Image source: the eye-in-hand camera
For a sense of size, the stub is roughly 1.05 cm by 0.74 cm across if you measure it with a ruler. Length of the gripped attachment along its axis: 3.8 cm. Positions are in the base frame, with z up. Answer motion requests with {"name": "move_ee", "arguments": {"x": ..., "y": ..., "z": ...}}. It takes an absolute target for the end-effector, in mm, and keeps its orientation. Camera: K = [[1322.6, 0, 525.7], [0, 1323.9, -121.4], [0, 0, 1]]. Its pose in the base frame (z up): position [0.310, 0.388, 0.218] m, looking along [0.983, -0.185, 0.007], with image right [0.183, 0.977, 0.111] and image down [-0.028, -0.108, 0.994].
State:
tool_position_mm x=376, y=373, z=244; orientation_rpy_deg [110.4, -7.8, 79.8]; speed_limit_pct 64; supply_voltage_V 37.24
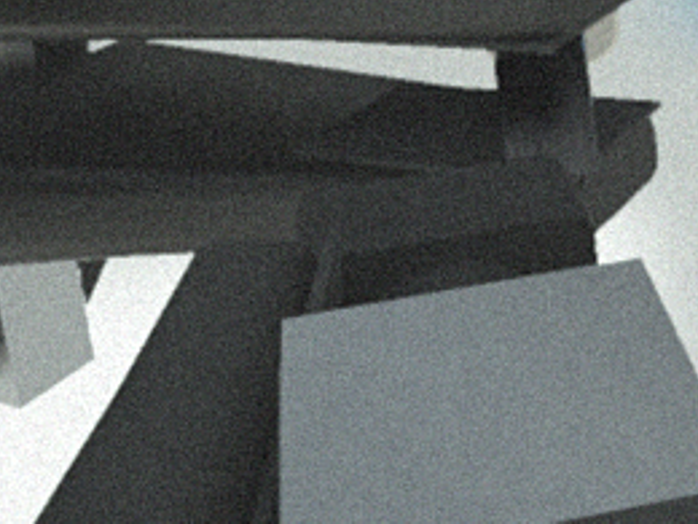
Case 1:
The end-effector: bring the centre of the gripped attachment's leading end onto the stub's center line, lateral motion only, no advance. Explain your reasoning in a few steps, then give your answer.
Now at x=376, y=373, z=244
Move by x=1, y=6, z=-2
x: 376 + 1 = 377
y: 373 + 6 = 379
z: 244 - 2 = 242
Answer: {"name": "move_ee", "arguments": {"x": 377, "y": 379, "z": 242}}
